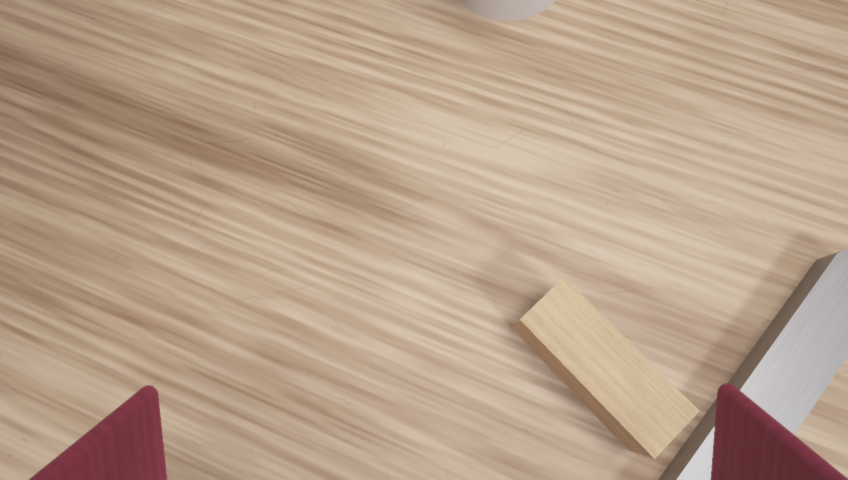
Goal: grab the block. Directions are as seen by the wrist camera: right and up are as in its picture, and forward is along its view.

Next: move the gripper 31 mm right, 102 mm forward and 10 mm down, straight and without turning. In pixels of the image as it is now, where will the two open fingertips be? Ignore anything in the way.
(372, 367) and (653, 366)

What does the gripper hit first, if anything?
The block
